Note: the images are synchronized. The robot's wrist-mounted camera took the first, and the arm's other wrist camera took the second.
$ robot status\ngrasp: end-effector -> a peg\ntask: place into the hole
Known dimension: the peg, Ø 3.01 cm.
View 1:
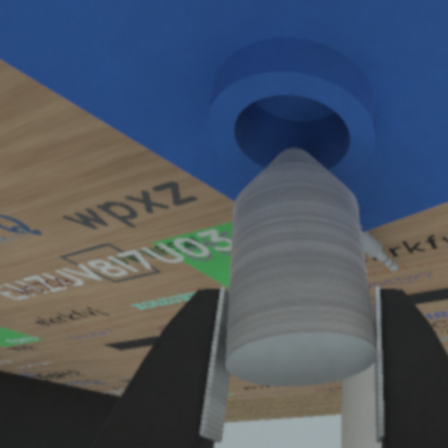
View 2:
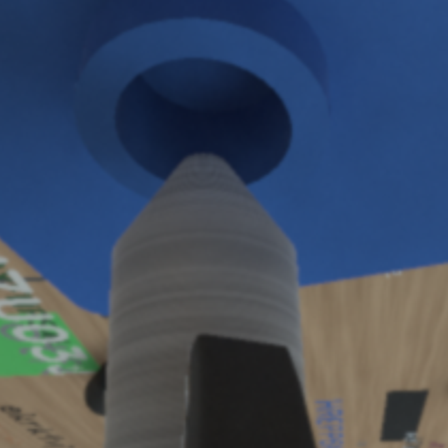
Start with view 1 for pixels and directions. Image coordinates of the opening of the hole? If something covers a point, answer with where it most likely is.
(292,139)

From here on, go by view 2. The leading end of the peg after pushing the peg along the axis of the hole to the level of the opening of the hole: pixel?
(206,136)

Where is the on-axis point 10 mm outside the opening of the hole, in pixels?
(201,175)

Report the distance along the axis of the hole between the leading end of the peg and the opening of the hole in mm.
7.7 mm

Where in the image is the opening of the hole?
(204,132)

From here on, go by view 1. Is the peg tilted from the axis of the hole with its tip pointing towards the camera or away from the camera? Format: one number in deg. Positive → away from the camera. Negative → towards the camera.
+6

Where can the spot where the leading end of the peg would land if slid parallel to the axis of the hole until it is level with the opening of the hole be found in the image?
(296,138)

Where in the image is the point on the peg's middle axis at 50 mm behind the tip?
(302,336)

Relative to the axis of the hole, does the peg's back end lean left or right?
right

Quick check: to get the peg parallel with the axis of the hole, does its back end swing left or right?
left

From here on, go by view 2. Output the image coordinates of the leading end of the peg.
(204,169)

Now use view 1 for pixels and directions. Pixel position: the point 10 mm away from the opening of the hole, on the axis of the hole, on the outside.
(290,168)

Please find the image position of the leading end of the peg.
(294,160)

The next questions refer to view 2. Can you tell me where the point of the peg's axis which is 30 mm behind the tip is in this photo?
(206,328)
